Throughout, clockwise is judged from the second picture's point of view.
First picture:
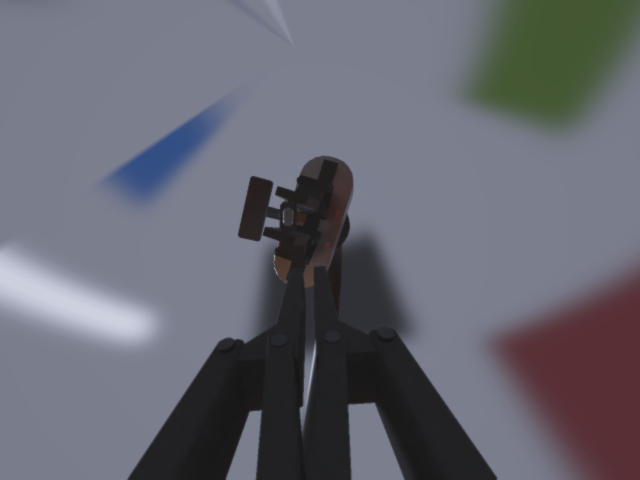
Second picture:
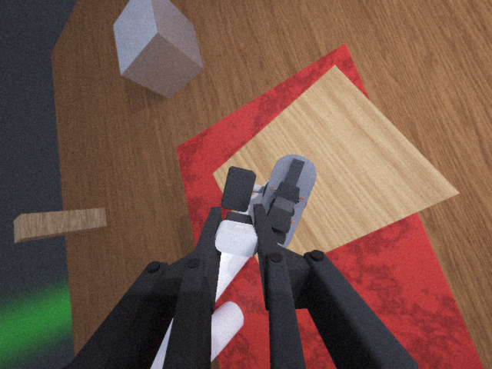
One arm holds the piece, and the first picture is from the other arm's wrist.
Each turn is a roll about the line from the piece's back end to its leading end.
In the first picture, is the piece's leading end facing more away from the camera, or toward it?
toward
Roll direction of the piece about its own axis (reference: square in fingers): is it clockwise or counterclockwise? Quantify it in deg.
15.4° clockwise
